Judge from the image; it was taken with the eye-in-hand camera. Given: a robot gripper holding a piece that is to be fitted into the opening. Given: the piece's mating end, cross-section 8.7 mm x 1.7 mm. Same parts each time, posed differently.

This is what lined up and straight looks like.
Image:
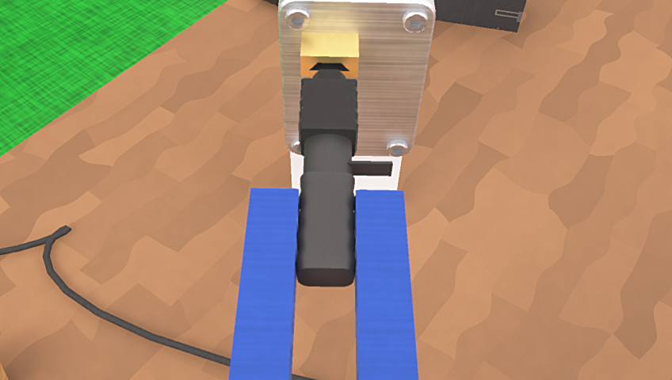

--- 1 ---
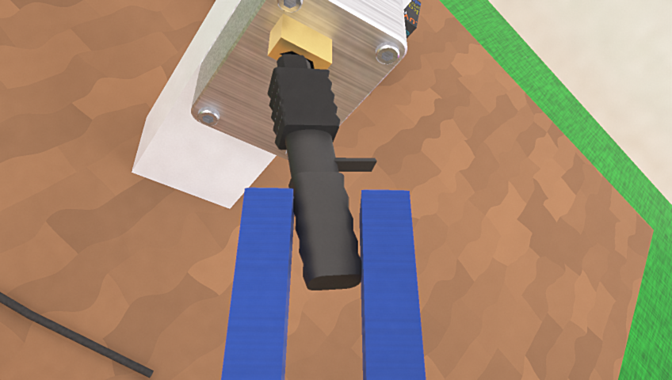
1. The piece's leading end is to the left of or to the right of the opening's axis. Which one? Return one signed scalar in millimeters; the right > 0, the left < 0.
-1.7

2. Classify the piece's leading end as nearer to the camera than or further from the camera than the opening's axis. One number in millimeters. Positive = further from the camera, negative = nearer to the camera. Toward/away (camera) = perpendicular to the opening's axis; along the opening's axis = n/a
-2.3

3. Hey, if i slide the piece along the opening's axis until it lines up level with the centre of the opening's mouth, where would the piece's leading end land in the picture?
(293, 52)

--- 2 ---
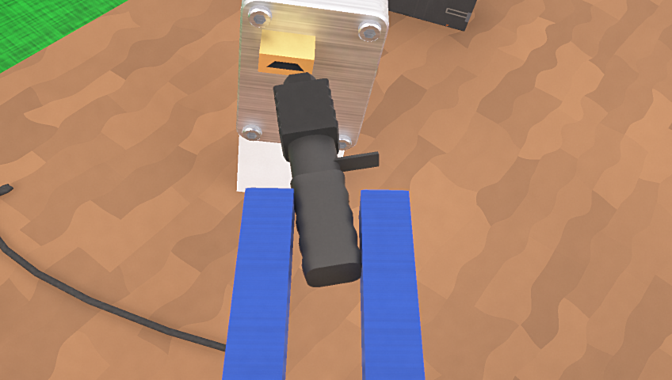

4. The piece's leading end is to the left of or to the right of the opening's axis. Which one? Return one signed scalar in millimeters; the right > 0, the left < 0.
3.7

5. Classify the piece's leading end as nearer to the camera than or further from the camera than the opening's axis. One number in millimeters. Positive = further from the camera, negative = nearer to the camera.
-6.5

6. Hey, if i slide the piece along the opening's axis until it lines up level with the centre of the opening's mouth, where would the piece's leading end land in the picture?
(300, 49)

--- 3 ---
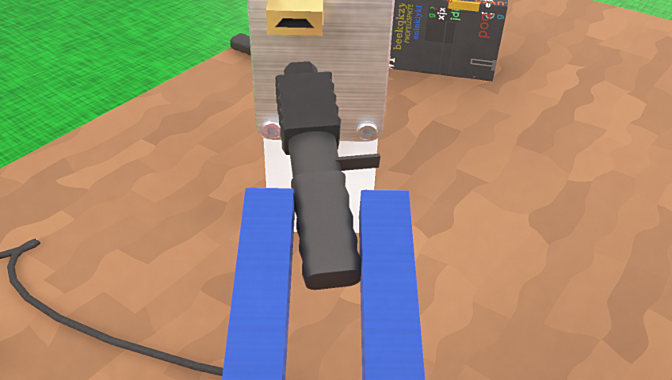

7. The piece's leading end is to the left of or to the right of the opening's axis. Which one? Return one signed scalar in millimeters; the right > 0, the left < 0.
2.6

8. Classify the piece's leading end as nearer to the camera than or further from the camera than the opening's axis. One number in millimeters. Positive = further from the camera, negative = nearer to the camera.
3.9

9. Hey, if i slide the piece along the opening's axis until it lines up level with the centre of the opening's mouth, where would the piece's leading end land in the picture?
(302, 37)

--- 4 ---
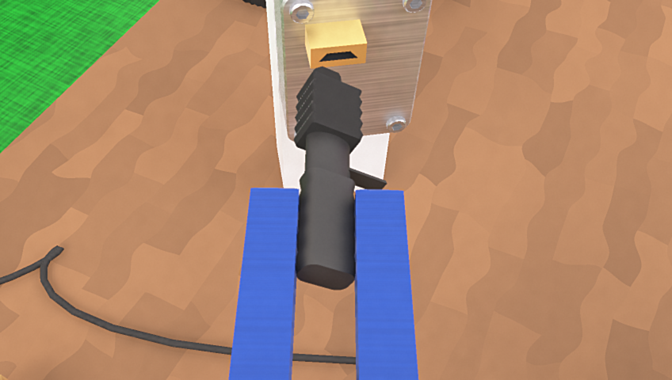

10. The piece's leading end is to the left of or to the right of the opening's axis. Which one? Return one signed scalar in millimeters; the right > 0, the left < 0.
-3.4

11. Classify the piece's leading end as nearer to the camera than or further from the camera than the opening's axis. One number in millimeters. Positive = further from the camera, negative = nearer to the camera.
-0.8

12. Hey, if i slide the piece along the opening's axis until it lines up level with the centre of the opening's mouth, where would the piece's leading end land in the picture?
(325, 57)

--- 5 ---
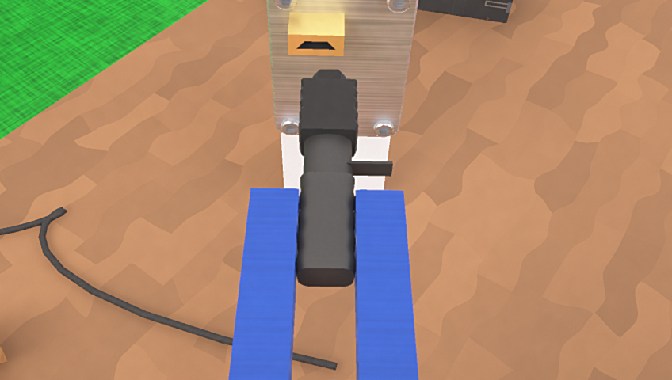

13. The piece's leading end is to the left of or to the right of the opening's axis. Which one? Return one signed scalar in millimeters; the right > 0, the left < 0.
3.8

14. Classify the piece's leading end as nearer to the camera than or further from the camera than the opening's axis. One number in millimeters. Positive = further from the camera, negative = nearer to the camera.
-0.3

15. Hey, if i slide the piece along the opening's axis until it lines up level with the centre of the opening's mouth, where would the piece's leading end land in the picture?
(329, 45)

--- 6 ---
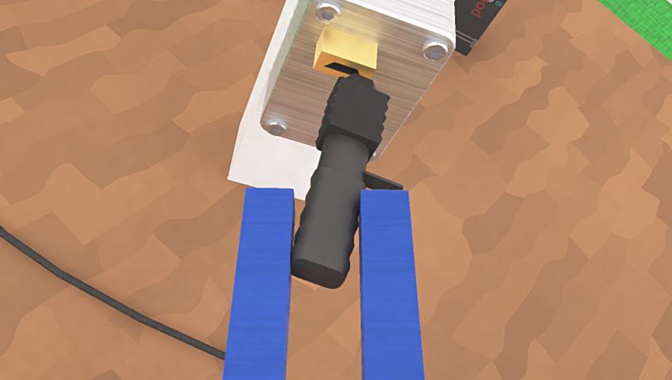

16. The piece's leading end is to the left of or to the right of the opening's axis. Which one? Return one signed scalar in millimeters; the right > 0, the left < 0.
5.2

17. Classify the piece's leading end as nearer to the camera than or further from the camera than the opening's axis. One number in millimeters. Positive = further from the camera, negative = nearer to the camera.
1.3

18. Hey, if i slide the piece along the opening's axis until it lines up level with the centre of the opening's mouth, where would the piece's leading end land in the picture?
(363, 74)

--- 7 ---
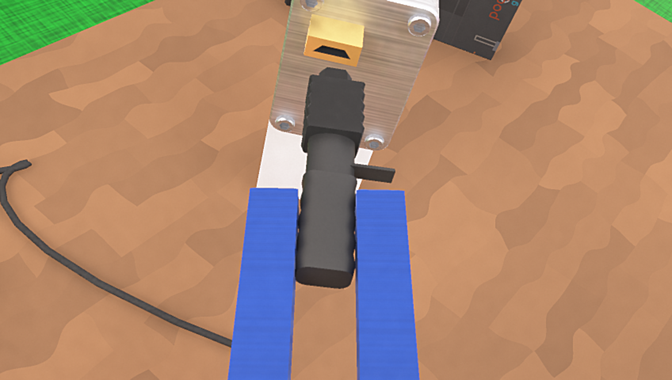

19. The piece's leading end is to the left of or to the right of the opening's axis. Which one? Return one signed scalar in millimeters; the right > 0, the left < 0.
1.6

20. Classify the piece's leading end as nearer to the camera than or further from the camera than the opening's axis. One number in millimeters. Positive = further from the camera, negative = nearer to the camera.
-3.4

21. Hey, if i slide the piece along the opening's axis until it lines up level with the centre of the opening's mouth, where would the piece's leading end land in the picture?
(339, 42)
